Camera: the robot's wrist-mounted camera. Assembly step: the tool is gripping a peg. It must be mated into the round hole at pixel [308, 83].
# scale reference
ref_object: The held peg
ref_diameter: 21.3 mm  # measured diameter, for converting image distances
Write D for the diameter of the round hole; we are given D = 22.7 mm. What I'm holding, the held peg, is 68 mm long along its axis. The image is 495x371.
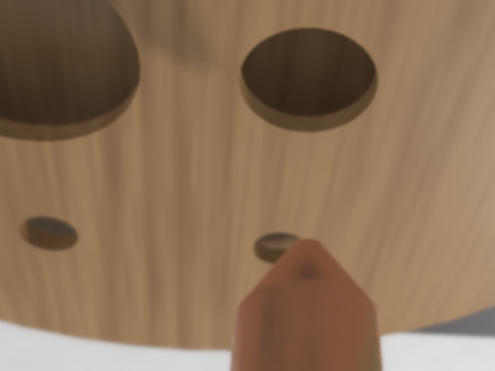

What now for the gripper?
Shift the peg 20.0 mm nearer to the camera. Then slide it straight in.
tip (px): (307,248)
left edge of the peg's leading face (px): (291,248)
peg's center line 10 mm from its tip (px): (307,303)
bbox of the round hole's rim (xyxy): [238, 27, 377, 132]
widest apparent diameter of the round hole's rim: 139 px
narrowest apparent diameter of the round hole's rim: 105 px
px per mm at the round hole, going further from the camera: 4.6
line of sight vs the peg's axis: 54°
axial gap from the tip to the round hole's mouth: 18.0 mm
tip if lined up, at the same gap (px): (308,166)
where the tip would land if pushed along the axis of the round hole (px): (307,165)
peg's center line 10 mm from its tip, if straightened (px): (307,304)
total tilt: 1°
